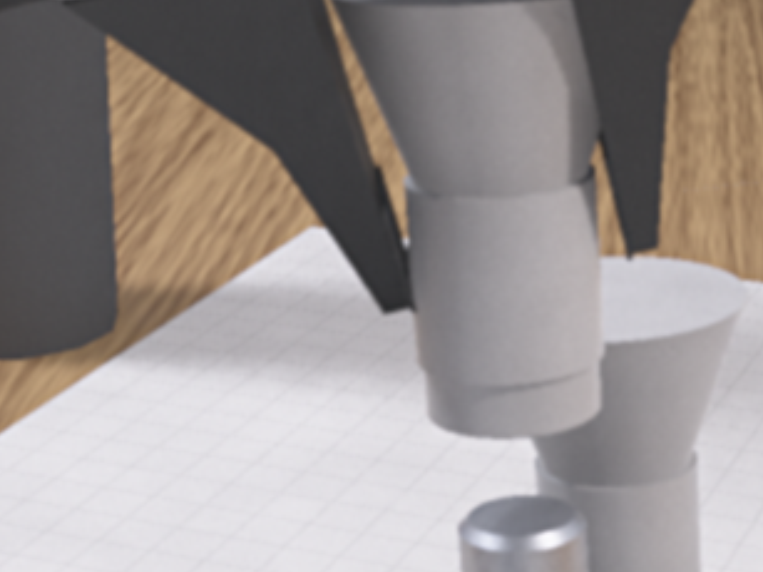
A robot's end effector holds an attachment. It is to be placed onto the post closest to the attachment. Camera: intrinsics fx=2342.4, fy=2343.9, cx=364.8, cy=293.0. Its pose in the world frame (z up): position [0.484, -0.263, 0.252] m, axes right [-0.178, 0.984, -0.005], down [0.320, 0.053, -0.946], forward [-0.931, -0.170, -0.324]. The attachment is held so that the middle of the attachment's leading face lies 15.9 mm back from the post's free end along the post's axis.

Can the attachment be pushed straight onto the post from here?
Yes. It's lined up and straight, so guide it straight on.
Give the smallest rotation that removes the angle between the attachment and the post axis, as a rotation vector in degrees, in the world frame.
[0, 0, 0]
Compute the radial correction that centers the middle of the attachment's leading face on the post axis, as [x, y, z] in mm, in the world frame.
[-0.3, 0.1, 0.0]
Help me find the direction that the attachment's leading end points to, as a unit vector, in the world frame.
[0.02, 0.07, -1.00]
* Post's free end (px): x=521, y=515
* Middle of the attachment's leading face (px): x=513, y=409
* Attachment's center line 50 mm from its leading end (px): x=492, y=50
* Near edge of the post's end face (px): x=522, y=536
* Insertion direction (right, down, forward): [0.08, 0.95, 0.30]
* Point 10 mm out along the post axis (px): x=516, y=448
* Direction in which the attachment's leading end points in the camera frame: [0.07, 0.95, 0.29]
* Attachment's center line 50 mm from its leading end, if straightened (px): x=491, y=50
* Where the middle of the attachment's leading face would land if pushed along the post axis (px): x=519, y=516
